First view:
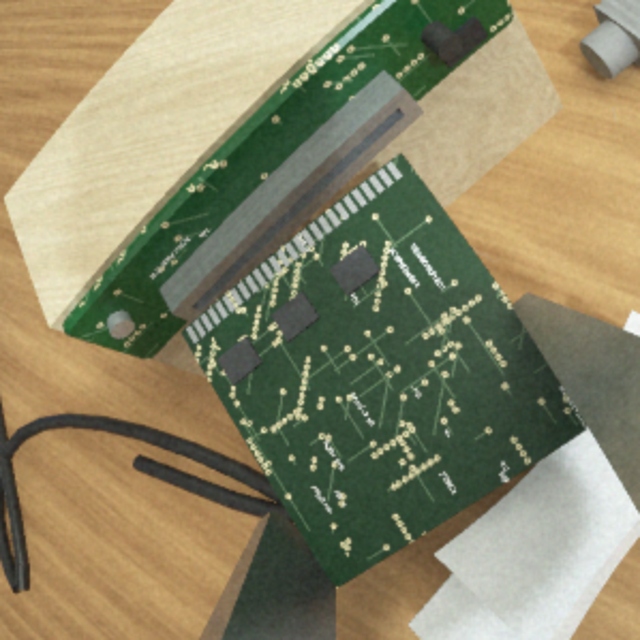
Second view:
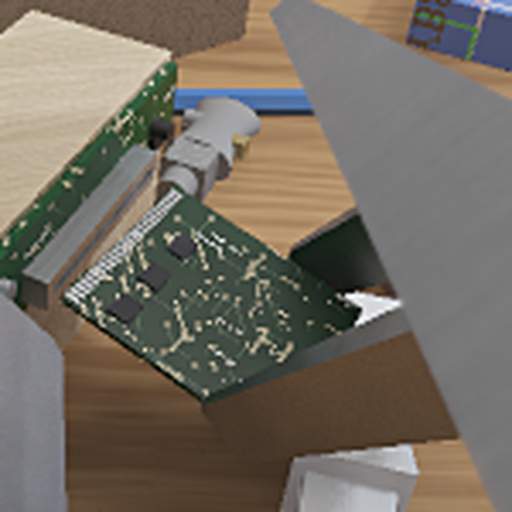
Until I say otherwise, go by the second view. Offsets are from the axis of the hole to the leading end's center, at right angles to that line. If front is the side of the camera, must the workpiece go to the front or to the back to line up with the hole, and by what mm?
To the back, 4.7 mm.
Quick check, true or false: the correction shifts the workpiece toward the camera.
False
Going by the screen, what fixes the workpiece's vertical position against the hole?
Bring it higher
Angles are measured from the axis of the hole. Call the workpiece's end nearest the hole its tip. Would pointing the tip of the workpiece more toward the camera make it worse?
Yes
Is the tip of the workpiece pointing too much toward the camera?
Yes
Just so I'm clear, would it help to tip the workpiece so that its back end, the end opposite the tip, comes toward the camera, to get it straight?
Yes
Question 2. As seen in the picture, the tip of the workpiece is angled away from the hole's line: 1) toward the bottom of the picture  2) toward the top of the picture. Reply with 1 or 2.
2
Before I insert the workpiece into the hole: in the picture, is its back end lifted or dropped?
Dropped
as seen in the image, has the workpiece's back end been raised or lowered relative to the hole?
it's been lowered.
